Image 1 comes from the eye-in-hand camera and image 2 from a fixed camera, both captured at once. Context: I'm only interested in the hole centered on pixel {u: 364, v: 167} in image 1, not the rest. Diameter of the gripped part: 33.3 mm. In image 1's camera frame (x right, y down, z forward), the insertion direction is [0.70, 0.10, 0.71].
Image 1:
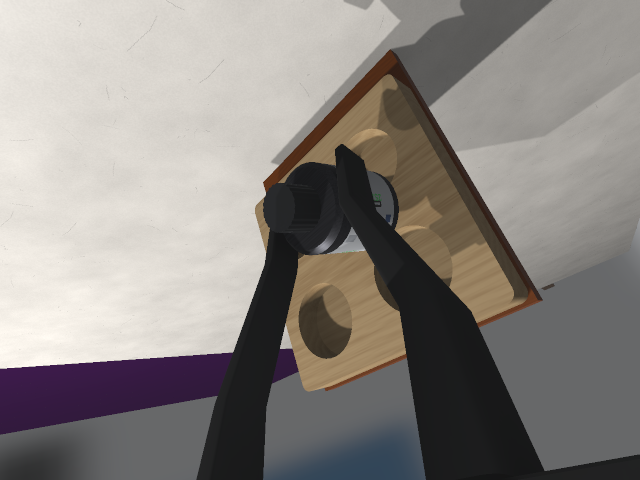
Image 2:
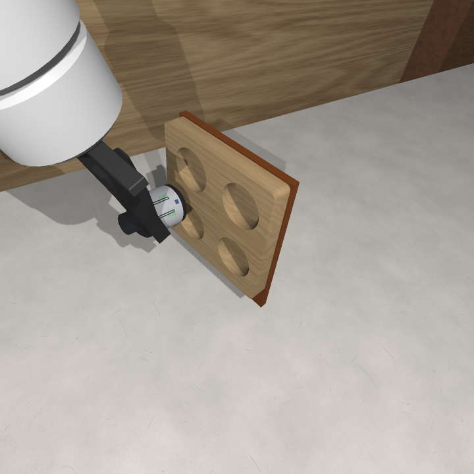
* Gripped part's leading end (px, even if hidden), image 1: (367, 211)
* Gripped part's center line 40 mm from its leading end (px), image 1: (298, 208)
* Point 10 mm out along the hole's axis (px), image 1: (350, 161)
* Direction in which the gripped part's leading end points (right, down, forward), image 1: [0.69, -0.03, 0.72]
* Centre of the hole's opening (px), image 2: (190, 221)
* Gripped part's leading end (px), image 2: (174, 202)
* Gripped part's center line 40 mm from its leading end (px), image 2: (134, 220)
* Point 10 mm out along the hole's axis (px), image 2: (181, 226)
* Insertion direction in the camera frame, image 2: [0.71, -0.45, 0.54]
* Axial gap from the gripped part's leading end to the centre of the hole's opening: 16.0 mm
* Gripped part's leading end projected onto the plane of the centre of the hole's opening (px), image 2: (189, 195)
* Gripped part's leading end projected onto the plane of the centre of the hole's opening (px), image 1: (388, 216)

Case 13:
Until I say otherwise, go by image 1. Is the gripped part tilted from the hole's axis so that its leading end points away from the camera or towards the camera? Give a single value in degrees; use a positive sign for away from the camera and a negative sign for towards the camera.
3

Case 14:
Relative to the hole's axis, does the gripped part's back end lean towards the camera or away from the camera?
Towards

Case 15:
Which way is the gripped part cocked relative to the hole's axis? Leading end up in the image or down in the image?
Up

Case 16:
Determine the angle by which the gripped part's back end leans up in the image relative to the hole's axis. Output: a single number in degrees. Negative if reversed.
-7

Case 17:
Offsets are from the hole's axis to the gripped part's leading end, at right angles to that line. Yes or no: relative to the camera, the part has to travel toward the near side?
No

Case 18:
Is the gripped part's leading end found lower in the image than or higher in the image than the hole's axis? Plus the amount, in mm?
Lower, 18.2 mm

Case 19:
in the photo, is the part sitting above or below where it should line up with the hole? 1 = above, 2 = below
2

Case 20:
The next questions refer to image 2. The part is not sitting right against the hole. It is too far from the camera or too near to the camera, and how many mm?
Too near to the camera, by 21.9 mm.
